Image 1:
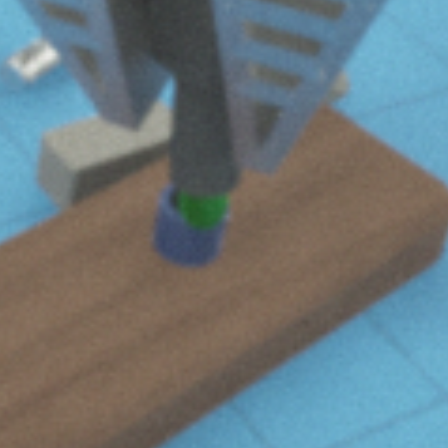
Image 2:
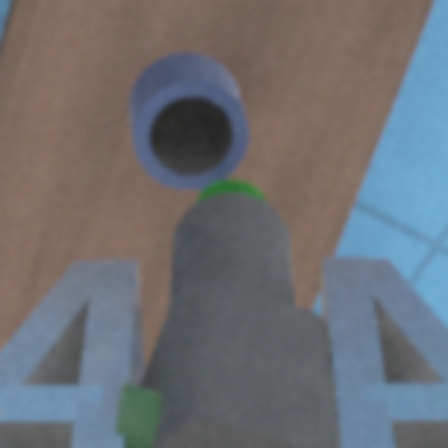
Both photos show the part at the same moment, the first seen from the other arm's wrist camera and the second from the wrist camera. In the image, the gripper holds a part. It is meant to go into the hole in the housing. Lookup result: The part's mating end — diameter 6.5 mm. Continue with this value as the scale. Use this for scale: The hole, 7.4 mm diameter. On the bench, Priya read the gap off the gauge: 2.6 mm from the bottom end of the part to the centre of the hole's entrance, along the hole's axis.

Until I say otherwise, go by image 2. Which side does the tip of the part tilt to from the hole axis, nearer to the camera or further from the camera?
Nearer
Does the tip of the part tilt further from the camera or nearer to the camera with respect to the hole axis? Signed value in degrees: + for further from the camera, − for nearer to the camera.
-1.9
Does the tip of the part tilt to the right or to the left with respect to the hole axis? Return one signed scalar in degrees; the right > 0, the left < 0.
6.2
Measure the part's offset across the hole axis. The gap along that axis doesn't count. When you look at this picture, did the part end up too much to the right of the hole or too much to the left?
right
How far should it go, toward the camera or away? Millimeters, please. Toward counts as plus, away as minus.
+6.0 mm
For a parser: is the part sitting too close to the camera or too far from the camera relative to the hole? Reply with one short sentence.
It is too far from the camera.
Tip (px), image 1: [201, 218]
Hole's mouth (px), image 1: [195, 202]
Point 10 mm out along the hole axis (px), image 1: [206, 147]
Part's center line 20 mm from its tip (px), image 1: [210, 100]
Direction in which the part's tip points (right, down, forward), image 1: [0.00, 0.78, 0.62]
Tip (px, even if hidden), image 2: [230, 204]
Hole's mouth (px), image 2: [191, 136]
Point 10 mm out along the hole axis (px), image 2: [201, 179]
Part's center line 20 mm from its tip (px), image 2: [232, 320]
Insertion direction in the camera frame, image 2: [-0.05, -0.42, 0.91]
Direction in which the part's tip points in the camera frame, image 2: [0.05, -0.47, 0.88]
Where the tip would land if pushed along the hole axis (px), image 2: [227, 193]
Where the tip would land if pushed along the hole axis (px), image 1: [198, 232]
